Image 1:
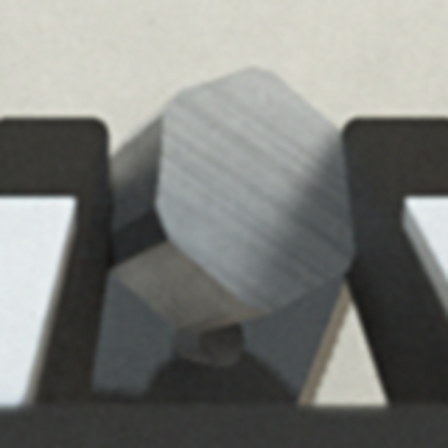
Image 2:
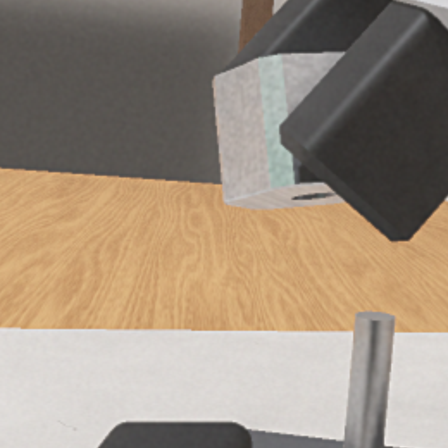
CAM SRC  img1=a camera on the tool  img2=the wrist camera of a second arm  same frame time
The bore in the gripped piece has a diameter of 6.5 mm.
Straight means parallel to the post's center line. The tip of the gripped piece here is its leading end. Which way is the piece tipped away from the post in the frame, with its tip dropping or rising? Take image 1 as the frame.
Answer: dropping

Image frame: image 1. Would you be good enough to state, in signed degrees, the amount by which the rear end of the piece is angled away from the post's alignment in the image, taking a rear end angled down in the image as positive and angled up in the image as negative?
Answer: -7°

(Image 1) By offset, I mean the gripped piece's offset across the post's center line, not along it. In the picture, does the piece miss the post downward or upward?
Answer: It misses upward in the picture.

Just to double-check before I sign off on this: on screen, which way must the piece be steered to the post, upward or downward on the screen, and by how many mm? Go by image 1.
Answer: Downward, 14 mm

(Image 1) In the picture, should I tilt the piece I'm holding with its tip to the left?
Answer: No

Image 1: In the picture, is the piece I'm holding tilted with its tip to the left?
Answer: Yes

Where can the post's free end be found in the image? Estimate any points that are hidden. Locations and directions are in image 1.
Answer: (222, 340)

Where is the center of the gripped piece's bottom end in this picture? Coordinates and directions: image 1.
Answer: (191, 216)

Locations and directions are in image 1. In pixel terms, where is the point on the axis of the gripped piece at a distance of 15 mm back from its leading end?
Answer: (251, 184)

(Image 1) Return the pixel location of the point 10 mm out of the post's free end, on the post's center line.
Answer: (238, 342)

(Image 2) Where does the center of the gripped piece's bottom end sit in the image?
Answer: (314, 196)

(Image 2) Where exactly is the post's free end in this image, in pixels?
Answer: (375, 315)

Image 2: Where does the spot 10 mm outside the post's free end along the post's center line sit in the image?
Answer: (381, 250)

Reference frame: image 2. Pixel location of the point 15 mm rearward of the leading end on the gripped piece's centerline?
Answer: (303, 90)

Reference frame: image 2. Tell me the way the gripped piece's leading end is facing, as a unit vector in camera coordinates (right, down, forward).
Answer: [0.12, 0.98, -0.13]

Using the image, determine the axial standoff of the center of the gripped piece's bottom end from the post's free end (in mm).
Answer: 18 mm

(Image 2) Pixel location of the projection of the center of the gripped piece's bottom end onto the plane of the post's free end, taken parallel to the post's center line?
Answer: (303, 327)

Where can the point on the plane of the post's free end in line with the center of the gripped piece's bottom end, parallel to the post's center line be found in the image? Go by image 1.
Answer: (169, 230)
